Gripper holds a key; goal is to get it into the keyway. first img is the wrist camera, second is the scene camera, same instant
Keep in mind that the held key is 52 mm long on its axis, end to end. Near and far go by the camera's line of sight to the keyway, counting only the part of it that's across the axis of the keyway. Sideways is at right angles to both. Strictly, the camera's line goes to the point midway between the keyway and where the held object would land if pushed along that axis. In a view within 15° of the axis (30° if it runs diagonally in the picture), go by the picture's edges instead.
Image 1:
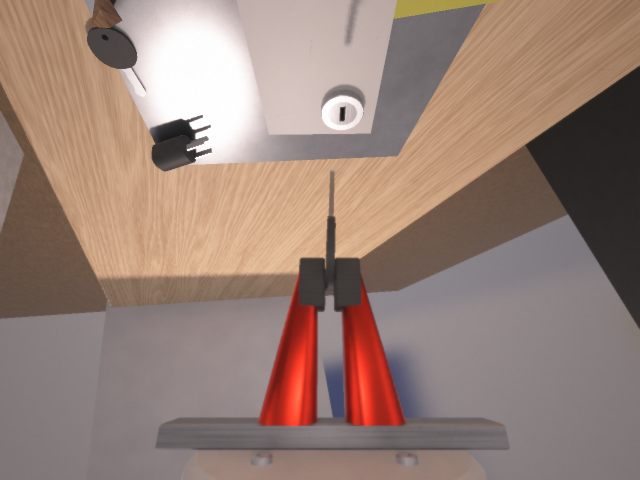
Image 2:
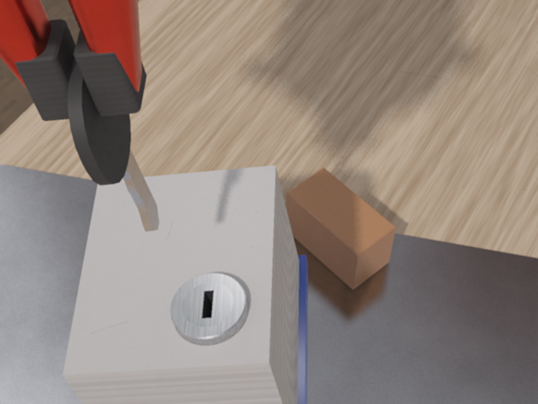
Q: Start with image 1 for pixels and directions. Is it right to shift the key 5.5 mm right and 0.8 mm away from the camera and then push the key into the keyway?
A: Not yet. Swing the key's tail end 2 deg right, pivoting on its tip. Then make that move, and slide it straight in.

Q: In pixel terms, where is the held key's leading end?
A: (332, 171)

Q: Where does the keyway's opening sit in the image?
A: (342, 114)

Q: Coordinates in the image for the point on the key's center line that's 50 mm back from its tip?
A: (328, 285)

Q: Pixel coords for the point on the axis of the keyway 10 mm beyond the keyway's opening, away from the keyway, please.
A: (343, 129)

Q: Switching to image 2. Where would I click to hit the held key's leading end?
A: (154, 226)

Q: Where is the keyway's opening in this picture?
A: (207, 304)

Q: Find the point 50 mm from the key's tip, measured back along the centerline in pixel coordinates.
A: (81, 75)

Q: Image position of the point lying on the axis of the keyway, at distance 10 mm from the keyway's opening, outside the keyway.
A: (199, 283)

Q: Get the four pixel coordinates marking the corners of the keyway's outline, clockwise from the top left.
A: (204, 291), (213, 290), (211, 318), (201, 318)

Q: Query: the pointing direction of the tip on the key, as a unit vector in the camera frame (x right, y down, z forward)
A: [0.21, 0.62, 0.76]

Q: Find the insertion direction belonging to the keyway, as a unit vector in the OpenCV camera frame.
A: [0.17, 0.63, 0.76]

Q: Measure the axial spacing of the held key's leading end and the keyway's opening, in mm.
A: 34.2 mm

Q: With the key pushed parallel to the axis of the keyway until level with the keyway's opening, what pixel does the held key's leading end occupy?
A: (187, 304)

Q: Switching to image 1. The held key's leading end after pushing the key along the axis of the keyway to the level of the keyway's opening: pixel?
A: (330, 113)

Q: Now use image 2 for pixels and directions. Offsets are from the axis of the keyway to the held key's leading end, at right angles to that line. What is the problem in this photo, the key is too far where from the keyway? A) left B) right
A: A

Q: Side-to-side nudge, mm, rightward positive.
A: 4.9 mm

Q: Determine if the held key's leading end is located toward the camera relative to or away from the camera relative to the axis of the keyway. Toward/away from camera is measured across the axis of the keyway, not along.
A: Away

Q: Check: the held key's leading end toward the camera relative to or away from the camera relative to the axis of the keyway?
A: Away
